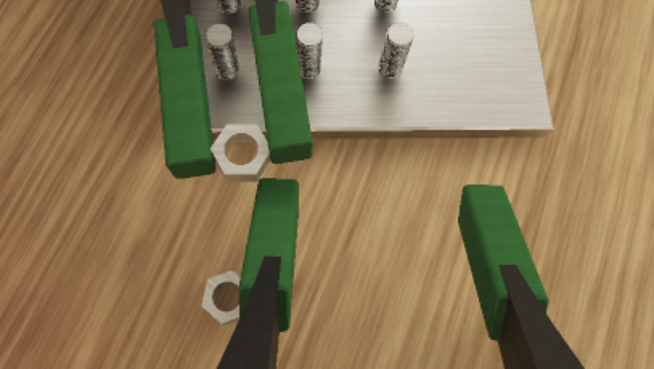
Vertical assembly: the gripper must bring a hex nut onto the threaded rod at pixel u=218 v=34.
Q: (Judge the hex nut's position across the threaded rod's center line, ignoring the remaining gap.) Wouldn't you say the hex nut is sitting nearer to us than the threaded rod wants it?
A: Yes
